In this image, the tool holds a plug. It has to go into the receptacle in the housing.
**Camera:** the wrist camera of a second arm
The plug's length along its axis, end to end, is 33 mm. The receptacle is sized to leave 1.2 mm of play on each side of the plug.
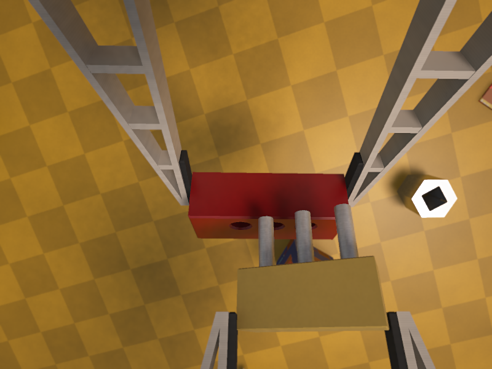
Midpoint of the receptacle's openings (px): (273, 226)
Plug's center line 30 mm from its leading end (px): (310, 319)
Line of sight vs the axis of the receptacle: 70°
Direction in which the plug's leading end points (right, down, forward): [0.00, -0.89, 0.47]
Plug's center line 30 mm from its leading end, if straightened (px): (310, 319)
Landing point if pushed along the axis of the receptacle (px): (301, 204)

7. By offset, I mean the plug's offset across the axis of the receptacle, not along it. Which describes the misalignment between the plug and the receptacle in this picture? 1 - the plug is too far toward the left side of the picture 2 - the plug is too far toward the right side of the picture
2

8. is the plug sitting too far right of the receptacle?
yes

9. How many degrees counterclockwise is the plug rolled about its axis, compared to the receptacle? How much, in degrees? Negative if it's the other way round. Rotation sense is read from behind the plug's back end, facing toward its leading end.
25

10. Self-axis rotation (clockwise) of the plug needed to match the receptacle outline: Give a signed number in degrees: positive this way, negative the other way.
25

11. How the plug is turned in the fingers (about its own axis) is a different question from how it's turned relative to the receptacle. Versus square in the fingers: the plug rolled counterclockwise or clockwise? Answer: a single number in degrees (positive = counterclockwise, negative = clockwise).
20

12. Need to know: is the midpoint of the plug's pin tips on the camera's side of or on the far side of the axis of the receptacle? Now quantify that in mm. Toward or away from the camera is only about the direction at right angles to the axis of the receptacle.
Camera's side, 18.4 mm

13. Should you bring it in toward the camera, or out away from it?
Out away from it

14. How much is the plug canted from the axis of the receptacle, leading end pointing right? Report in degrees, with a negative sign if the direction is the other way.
0

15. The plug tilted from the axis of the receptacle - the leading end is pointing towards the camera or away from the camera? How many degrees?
0°
